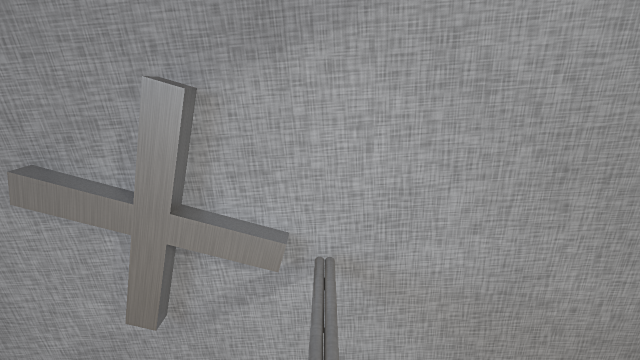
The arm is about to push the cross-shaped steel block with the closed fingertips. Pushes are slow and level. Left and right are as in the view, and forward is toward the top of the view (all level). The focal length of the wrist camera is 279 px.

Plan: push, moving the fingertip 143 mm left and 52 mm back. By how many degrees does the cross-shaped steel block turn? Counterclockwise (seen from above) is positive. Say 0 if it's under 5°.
-16

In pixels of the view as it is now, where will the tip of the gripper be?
(110, 326)

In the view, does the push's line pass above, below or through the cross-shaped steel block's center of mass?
Below it

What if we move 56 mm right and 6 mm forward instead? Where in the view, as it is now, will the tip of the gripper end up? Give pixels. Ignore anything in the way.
(420, 256)

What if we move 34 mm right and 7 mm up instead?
(383, 272)
